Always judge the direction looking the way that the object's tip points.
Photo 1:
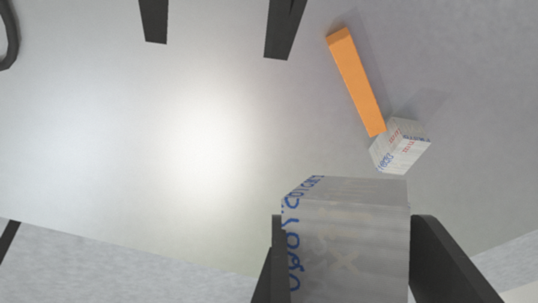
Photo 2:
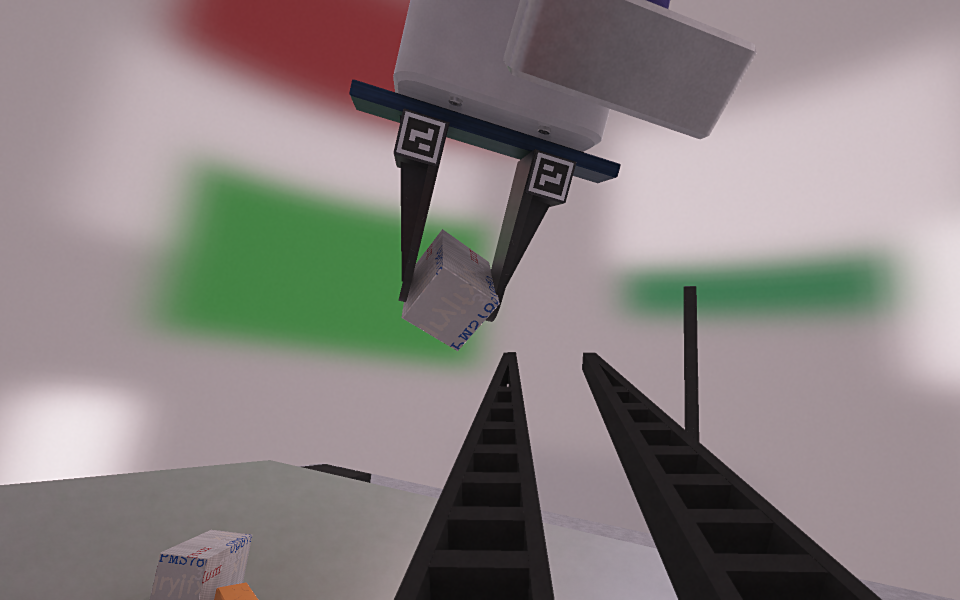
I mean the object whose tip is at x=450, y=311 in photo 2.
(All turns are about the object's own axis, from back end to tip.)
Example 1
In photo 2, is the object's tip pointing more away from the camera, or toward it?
Toward
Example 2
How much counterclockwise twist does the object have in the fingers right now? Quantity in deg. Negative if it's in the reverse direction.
22
